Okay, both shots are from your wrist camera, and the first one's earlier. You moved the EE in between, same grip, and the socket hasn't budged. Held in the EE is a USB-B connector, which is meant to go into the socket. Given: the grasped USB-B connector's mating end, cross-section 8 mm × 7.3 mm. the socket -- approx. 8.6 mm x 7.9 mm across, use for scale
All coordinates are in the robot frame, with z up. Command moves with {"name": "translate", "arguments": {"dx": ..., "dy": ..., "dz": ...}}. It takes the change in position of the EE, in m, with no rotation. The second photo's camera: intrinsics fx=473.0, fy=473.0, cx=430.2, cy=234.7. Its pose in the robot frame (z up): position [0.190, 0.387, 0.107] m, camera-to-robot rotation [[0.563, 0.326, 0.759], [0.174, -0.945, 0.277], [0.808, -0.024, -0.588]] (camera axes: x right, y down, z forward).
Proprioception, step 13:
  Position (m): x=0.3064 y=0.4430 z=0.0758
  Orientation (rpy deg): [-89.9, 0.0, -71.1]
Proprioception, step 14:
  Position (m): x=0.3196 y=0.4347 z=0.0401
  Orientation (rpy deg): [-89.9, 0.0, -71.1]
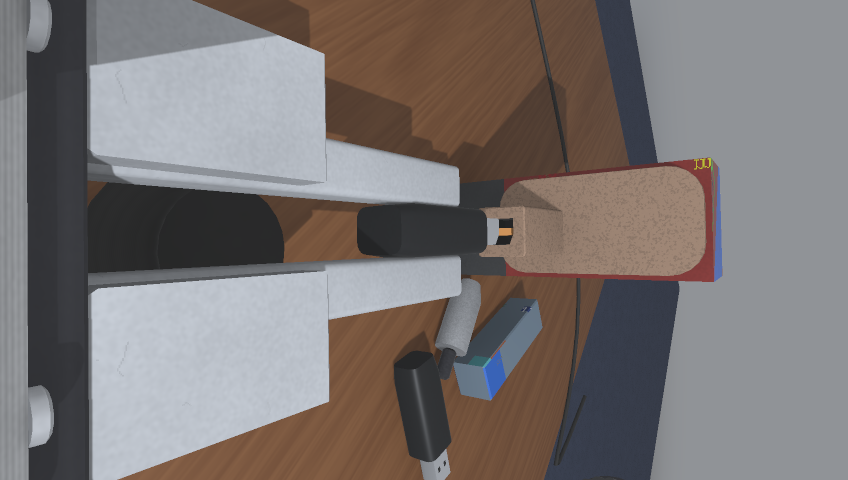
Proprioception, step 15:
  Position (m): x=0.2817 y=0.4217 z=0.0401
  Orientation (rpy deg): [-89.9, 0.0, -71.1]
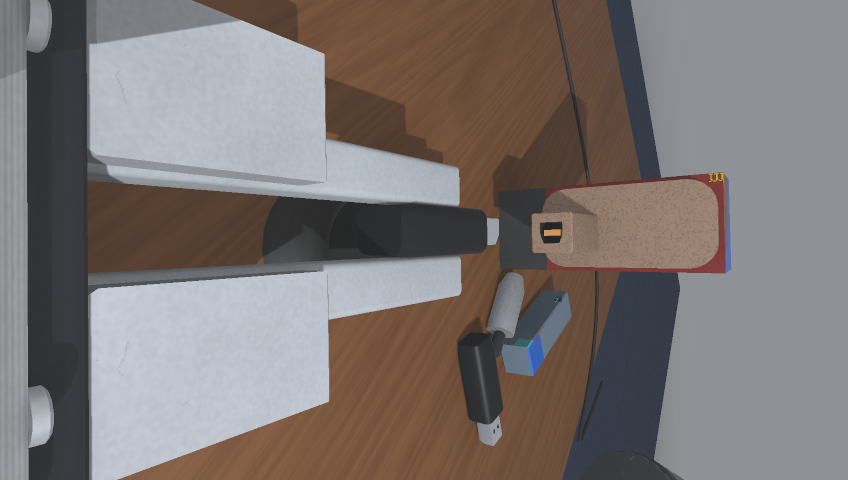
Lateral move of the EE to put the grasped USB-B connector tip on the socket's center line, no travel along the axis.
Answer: {"name": "translate", "arguments": {"dx": -0.0001, "dy": 0.0002, "dz": 0.0001}}
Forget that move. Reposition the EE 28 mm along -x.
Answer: {"name": "translate", "arguments": {"dx": -0.0280, "dy": 0.0000, "dz": 0.0000}}
